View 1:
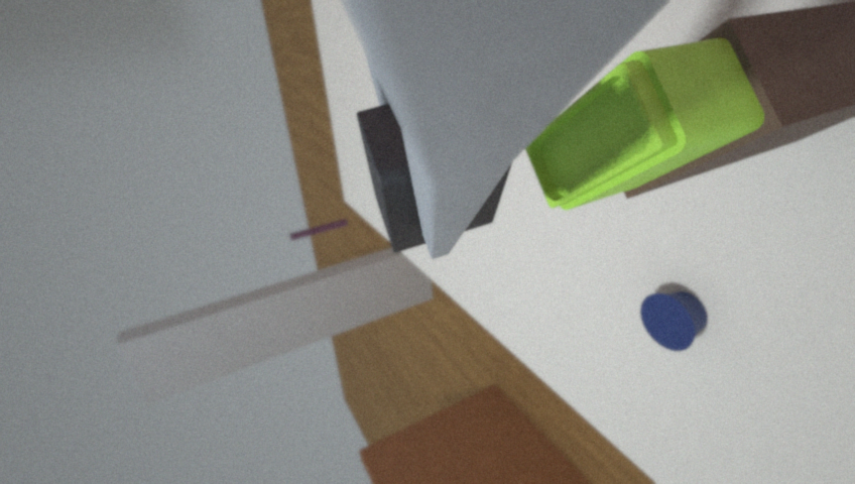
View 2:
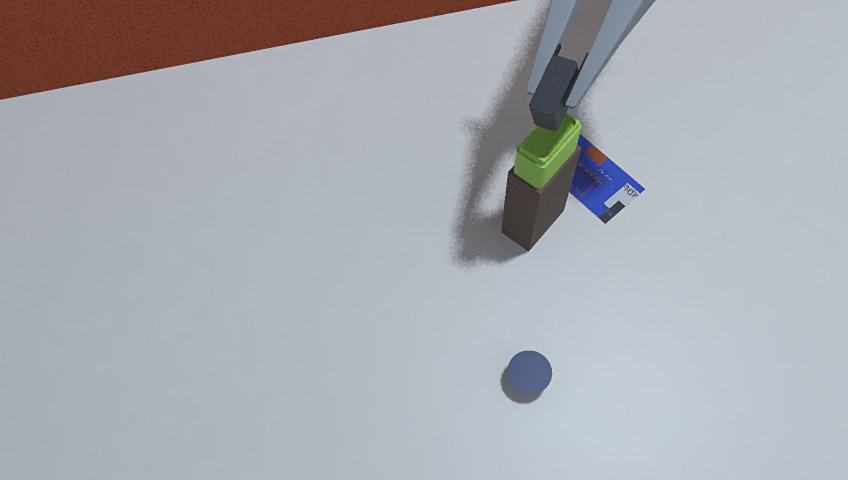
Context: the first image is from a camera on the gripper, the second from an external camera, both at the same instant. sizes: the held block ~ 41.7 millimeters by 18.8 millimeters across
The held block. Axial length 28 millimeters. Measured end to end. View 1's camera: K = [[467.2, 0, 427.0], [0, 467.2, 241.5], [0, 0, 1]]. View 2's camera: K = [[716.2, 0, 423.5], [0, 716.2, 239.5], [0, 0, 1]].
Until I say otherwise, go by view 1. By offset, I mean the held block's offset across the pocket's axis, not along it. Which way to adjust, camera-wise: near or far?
Far.
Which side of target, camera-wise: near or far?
Near.
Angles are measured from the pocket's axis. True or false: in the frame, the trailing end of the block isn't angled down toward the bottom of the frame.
False
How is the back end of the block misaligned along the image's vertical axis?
Tilted down
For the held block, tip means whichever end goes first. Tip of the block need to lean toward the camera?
No
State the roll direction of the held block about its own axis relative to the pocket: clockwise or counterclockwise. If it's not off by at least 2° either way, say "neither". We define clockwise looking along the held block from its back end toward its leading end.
Counterclockwise
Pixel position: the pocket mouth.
(580, 146)
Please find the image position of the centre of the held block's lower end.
(489, 159)
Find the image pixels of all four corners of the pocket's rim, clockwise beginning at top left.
(526, 147), (621, 68), (655, 144), (550, 204)
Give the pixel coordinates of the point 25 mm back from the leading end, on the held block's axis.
(390, 188)
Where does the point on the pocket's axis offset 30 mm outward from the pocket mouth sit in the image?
(491, 169)
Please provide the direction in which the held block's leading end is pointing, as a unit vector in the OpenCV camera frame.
[0.95, -0.30, 0.11]
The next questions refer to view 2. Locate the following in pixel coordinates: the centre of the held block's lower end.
(556, 102)
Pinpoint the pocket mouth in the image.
(550, 133)
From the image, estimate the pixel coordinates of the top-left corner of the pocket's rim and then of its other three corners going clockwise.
(556, 107), (578, 121), (543, 160), (521, 145)
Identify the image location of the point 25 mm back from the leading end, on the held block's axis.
(553, 87)
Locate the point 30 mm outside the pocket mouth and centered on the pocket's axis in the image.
(554, 109)
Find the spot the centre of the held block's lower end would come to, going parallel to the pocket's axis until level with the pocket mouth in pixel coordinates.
(551, 128)
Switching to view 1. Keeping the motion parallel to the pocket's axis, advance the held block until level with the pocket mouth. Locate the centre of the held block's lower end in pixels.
(588, 134)
